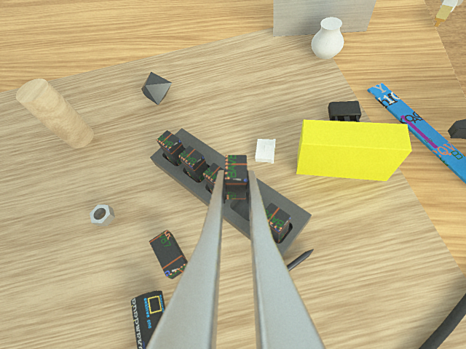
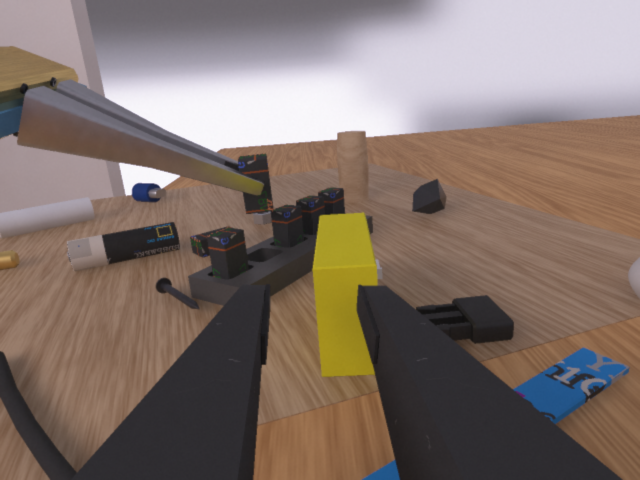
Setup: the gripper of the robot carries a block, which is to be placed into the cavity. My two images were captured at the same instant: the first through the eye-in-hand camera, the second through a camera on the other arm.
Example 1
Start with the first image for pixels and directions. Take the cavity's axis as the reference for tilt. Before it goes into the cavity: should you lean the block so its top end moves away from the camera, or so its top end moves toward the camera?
away

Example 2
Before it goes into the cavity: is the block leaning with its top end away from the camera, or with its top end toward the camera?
toward

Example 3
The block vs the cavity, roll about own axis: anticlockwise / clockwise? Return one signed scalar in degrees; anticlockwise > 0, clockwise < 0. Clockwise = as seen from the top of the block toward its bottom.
-50

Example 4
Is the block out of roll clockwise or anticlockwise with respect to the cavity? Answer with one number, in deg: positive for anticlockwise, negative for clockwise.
-50

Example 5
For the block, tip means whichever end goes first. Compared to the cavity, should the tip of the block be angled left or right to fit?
Right.

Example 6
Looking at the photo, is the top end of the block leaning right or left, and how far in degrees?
Right, 6°

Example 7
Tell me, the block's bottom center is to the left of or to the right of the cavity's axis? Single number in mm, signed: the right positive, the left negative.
-4

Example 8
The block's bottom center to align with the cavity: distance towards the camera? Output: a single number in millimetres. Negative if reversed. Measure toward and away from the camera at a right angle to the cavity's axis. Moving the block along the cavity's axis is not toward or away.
3

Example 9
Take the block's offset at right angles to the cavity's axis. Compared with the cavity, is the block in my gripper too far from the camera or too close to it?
It's too far from the camera.
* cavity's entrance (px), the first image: (246, 205)
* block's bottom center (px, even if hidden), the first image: (236, 188)
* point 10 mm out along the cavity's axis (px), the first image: (245, 200)
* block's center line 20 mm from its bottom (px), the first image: (236, 175)
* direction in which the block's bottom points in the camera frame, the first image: [0.00, 0.46, 0.89]
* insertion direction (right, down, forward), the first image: [0.11, 0.47, 0.87]
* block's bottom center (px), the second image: (259, 209)
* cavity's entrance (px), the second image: (262, 254)
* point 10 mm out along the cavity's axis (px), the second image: (260, 238)
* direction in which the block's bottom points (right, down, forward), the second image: [0.08, 0.91, 0.42]
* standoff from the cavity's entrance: 27 mm
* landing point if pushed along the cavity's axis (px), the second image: (264, 251)
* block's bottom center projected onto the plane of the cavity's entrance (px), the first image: (240, 203)
